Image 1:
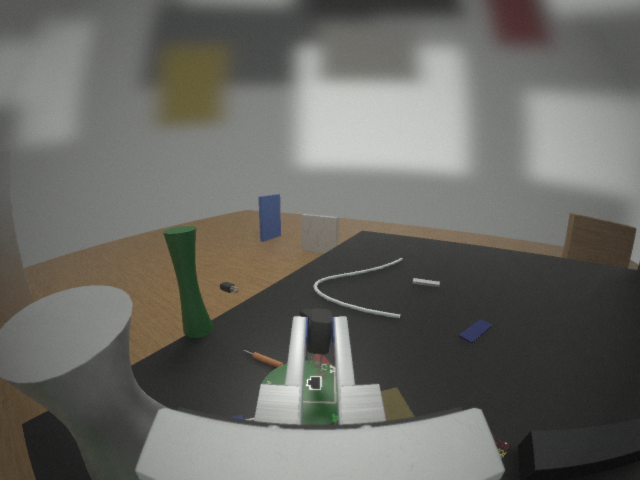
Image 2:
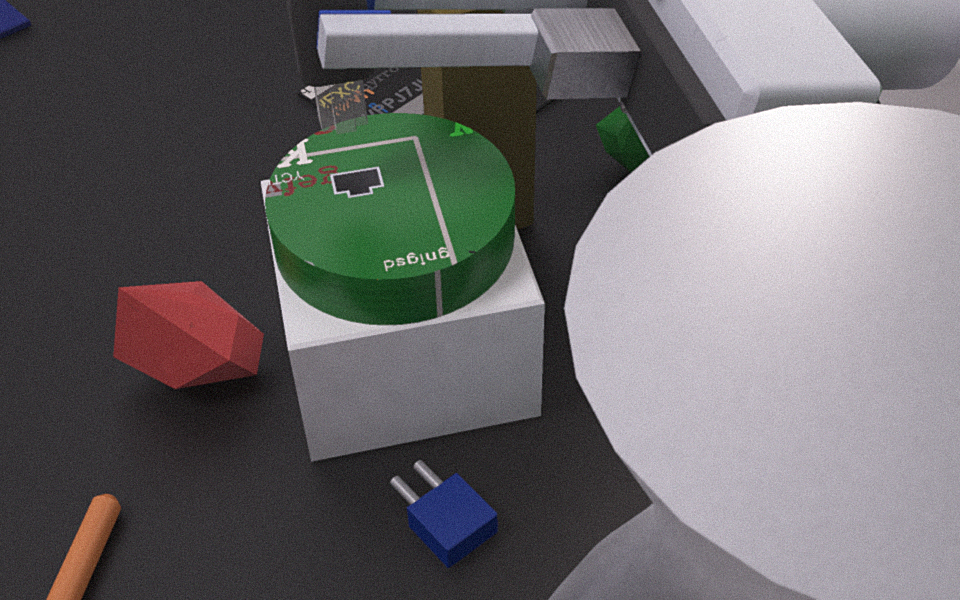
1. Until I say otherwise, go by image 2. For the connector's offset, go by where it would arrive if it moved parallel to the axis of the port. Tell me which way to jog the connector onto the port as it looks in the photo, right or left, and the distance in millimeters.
Right, 2 millimeters
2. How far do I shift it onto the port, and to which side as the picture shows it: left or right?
2 mm to the right
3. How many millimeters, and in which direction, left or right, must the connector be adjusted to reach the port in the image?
2 mm, right
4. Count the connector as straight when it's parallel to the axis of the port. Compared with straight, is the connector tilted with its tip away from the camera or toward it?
It's tilted with its tip toward the camera.
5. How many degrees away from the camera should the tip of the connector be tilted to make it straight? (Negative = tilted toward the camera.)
5.3°
